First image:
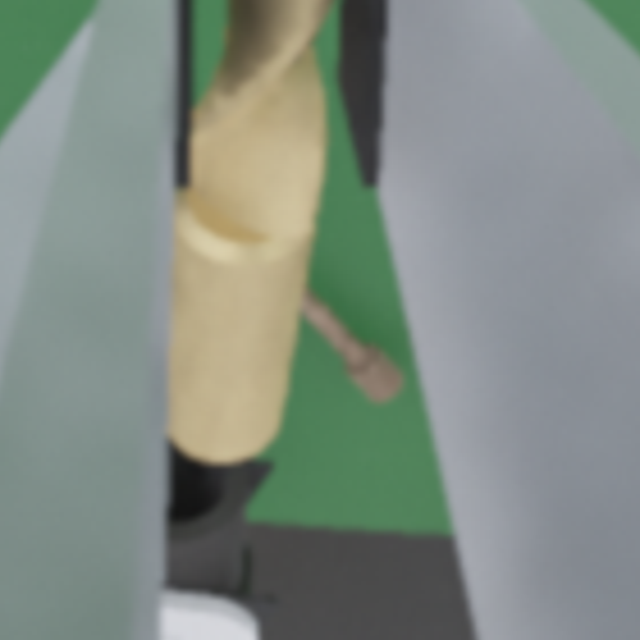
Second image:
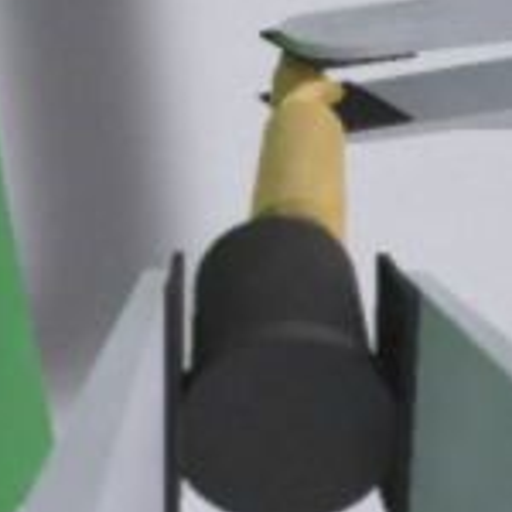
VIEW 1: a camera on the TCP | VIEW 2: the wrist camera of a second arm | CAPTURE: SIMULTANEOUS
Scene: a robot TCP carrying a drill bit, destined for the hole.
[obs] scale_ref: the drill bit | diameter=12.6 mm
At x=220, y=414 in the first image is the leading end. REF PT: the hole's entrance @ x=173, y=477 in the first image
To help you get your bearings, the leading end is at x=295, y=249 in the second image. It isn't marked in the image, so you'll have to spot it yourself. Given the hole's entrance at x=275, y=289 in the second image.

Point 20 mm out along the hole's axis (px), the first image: x=174, y=384
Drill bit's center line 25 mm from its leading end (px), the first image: x=234, y=291
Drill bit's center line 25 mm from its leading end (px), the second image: x=301, y=173
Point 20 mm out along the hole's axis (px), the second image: x=269, y=209
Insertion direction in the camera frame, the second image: [-0.01, 0.45, -0.89]
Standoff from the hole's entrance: 19 mm
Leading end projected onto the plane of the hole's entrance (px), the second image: x=304, y=329
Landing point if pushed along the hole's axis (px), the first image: x=215, y=501
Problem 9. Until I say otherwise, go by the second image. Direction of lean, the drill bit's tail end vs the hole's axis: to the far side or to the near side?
Far side
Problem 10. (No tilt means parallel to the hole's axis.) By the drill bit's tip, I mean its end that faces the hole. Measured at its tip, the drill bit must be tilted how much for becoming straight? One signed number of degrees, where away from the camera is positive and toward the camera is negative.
+2°
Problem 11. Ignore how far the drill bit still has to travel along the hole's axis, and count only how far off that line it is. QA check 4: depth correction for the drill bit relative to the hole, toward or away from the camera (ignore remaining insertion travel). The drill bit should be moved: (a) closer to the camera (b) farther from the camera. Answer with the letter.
a
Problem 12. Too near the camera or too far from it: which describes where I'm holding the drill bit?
Too far from it.
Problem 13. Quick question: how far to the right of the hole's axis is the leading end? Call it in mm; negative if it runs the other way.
3
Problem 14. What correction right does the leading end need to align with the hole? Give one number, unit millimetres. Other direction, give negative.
-3
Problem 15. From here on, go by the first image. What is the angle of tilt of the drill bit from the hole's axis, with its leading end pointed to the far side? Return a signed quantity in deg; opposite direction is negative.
5
